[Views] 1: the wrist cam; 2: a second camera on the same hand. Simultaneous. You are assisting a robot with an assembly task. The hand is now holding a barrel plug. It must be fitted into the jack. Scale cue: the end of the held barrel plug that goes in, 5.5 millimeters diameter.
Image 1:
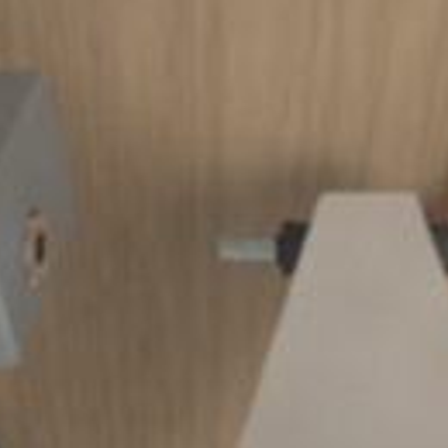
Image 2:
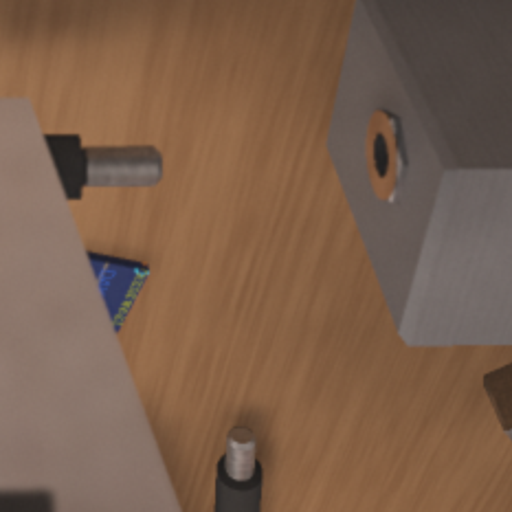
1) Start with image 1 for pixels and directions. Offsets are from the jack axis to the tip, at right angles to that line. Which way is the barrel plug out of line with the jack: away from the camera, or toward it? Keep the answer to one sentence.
It is out of line toward the camera.
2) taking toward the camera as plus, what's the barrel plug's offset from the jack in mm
+1.0 mm
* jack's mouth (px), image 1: [39, 247]
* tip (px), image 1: [216, 246]
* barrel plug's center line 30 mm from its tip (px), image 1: [396, 250]
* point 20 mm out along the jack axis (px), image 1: [157, 246]
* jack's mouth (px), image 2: [381, 155]
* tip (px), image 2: [160, 165]
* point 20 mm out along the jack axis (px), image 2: [233, 157]
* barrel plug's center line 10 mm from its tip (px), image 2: [86, 166]
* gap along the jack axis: 0.0300 m
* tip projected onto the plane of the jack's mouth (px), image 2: [381, 162]
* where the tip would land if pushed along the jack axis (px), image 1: [37, 247]
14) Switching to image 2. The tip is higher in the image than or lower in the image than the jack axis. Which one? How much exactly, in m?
lower, 0.0010 m
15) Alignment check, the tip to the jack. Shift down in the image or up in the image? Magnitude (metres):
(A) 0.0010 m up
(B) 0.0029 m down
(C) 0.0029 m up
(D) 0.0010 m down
A
